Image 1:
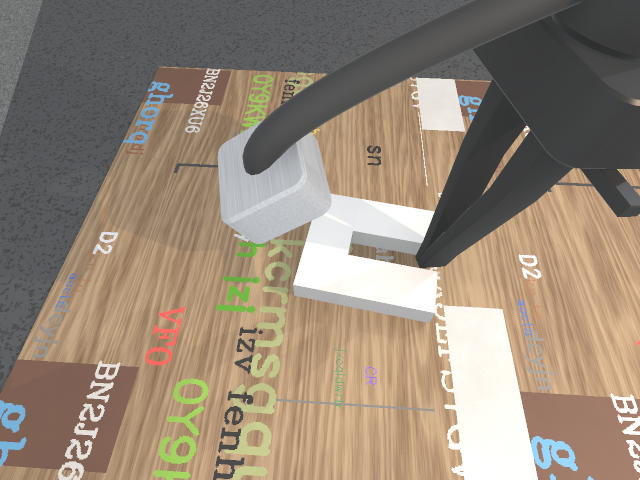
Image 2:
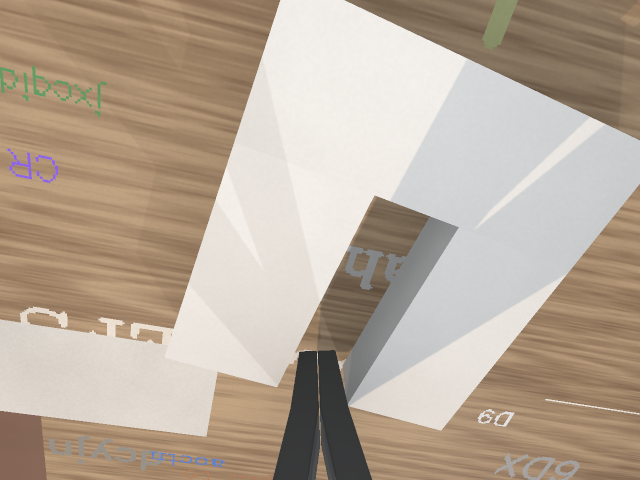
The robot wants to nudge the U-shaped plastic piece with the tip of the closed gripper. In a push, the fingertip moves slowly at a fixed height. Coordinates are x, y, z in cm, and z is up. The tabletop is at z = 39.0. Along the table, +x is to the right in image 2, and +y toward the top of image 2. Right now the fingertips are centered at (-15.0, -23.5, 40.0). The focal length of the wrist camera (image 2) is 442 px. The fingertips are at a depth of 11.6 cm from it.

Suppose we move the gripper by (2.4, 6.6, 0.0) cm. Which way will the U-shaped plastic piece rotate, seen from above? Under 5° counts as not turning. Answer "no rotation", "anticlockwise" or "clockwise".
no rotation

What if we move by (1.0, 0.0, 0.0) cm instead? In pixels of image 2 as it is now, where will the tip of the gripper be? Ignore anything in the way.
(355, 371)
